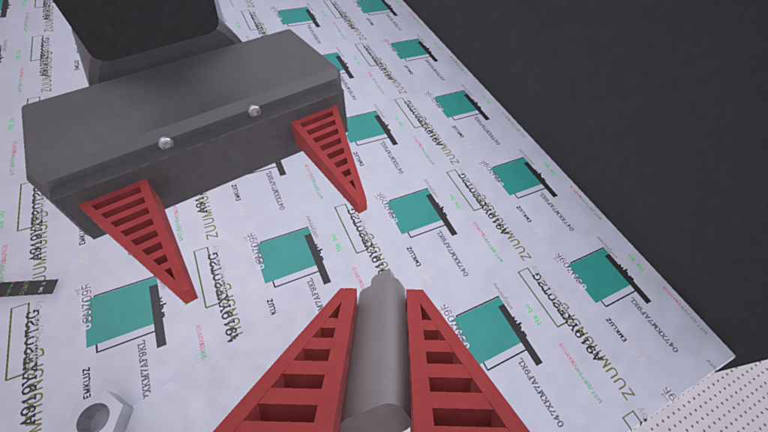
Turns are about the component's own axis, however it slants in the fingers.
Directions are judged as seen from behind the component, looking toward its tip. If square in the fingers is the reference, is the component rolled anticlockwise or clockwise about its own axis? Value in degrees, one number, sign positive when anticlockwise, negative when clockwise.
31.9
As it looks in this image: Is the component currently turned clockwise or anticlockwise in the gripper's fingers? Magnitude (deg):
anticlockwise, 31.9°
